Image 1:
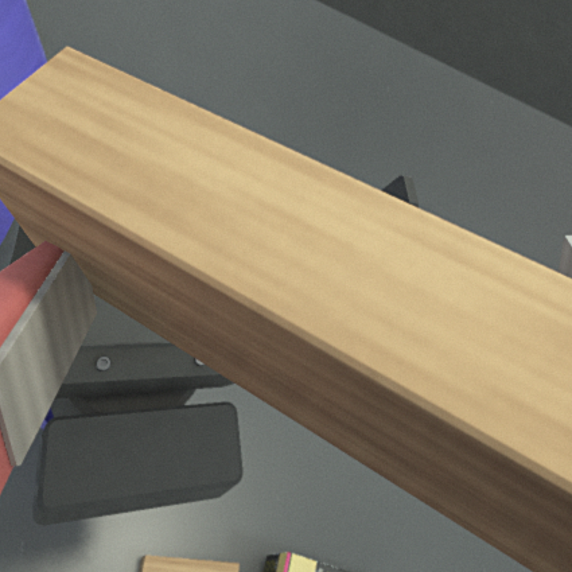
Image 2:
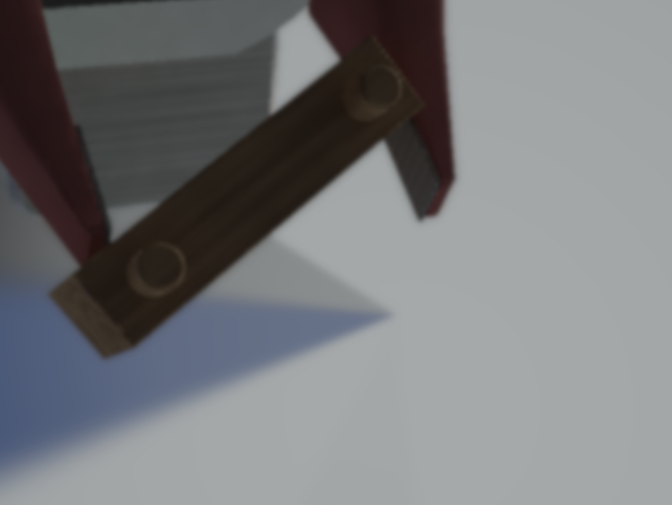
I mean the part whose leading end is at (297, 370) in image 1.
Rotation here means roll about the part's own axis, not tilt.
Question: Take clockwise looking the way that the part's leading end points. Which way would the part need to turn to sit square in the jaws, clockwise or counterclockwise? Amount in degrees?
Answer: Counterclockwise, 30°
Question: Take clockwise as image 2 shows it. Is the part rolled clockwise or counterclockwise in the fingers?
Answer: Counterclockwise
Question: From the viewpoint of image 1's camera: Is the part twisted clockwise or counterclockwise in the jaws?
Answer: Clockwise
